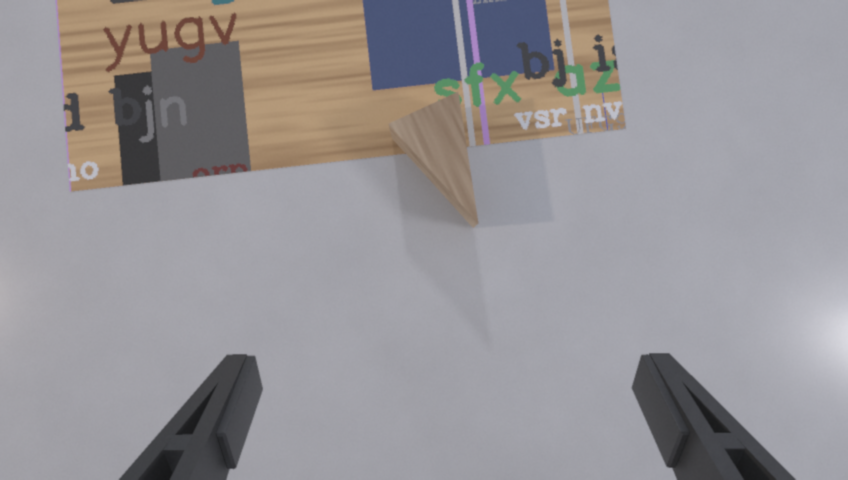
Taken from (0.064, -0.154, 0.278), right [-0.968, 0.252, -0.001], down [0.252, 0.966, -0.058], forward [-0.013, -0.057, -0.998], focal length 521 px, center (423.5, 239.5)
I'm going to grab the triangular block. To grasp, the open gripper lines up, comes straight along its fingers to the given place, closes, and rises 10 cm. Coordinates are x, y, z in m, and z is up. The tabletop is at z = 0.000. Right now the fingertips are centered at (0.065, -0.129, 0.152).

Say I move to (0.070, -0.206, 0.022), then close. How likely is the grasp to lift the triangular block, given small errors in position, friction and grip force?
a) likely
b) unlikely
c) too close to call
c

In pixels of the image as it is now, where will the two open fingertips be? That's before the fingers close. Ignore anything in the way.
(295, 172) and (476, 171)
